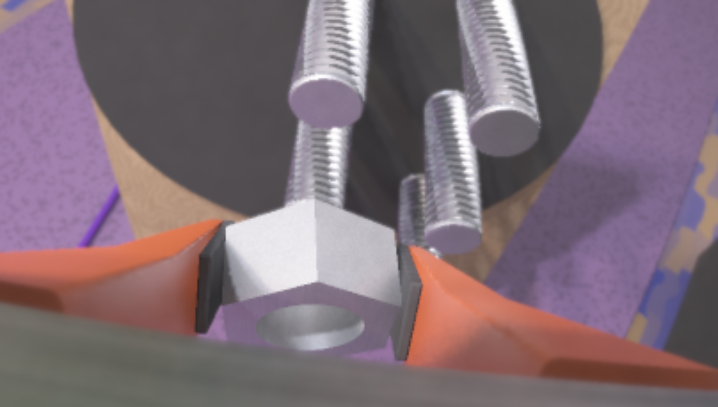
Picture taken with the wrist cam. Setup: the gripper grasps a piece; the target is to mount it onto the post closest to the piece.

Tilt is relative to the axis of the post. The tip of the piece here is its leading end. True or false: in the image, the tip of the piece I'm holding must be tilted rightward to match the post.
True
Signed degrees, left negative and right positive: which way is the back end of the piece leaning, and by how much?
+8°
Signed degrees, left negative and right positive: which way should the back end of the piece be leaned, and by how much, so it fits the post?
-8°
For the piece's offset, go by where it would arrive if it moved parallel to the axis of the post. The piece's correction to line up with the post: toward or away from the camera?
Away
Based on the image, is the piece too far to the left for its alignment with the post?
No
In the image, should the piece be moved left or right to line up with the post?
Left
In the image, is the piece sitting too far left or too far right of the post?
Right
